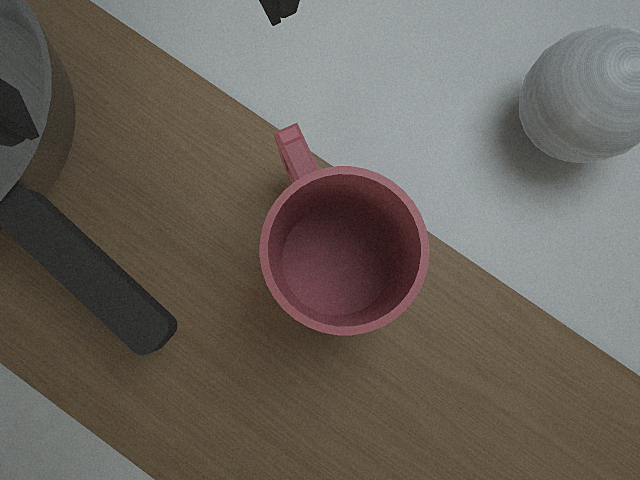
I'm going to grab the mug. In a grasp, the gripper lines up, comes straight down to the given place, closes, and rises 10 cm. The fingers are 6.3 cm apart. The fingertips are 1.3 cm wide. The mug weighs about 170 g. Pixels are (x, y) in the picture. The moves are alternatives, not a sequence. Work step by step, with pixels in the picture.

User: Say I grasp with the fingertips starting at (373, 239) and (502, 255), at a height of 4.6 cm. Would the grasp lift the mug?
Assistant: Way in: clear.
The fingers overlap it by 3.2 cm from their tips.
Width at the pads: 0.5 cm
Once gripped, the pads press on it about 10° from head-on.
Weight: about 170 g
Center of mass: (334, 245), 3.5 cm horizontally from the middle of where it's gripped
The pads can hold that.
Answer: Yes

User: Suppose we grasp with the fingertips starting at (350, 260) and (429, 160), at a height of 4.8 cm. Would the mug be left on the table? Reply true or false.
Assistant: Way in: clear.
The fingers overlap it by 3.0 cm from their tips.
Width at the pads: 0.5 cm
Once gripped, the pads press on it head-on.
Weight: about 170 g
Center of mass: (334, 245), 3.2 cm horizontally from the middle of where it's gripped
The pads can hold that.
Answer: false

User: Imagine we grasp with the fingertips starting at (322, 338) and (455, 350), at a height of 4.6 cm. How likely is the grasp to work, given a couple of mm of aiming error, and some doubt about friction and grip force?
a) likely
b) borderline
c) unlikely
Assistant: Way in: a finger hits the mug at (323, 332).
Answer: c

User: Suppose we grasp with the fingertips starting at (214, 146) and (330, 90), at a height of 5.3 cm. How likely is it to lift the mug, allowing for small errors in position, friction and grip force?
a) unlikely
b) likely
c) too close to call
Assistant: Way in: clear.
Between the pads: nothing. They close 0.4 cm to the side of it.
Answer: a

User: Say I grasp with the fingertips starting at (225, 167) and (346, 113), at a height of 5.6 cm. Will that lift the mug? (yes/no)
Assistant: Way in: clear.
The fingers overlap it by 1.0 cm from their tips.
Width at the pads: 1.1 cm
Once gripped, the pads press on it head-on.
Weight: about 170 g
Center of mass: (334, 245), 5.1 cm horizontally from the middle of where it's gripped
The pads can hold that.
Answer: yes

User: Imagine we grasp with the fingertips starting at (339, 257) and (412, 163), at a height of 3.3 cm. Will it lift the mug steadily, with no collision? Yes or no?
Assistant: Way in: clear.
The fingers overlap it by 4.4 cm from their tips.
Width at the pads: 0.4 cm
Once gripped, the pads press on it head-on.
Weight: about 170 g
Center of mass: (334, 245), 3.1 cm horizontally from the middle of where it's gripped
The pads can hold that.
Answer: Yes

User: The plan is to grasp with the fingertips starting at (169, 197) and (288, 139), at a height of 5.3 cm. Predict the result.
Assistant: Way in: a finger hits the mug at (292, 139).
Answer: A finger hits the mug on the way in.
